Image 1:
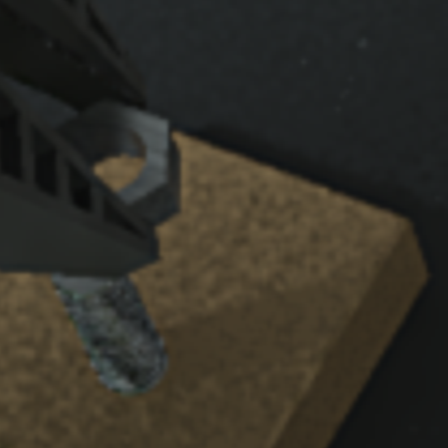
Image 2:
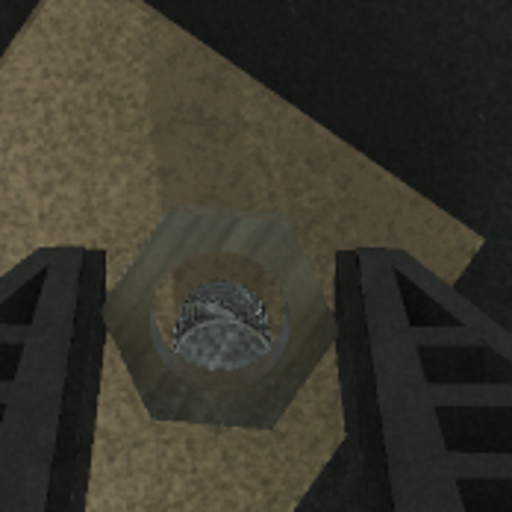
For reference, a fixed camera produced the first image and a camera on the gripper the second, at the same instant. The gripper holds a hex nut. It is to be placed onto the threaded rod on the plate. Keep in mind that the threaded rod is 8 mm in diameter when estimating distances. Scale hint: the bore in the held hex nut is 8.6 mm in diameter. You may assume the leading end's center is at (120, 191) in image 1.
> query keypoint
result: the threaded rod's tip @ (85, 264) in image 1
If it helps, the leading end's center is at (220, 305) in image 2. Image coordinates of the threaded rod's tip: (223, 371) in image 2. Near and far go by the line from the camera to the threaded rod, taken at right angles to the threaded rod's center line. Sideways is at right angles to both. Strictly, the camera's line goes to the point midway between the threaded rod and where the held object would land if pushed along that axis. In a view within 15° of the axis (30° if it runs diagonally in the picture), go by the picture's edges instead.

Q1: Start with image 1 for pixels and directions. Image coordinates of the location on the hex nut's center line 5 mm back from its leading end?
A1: (109, 166)
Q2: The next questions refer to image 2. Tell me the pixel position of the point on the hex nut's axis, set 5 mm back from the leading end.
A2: (220, 317)
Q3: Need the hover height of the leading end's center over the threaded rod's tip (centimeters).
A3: 1.27 cm
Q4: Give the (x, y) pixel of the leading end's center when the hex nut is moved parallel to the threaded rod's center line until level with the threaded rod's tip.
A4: (220, 281)
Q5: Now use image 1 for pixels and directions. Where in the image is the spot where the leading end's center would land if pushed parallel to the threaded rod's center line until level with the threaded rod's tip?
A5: (147, 251)
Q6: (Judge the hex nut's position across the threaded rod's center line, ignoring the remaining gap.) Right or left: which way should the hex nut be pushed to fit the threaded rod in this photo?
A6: It should be pushed to the left.
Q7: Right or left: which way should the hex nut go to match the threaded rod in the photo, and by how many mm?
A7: Left, 6.4 mm
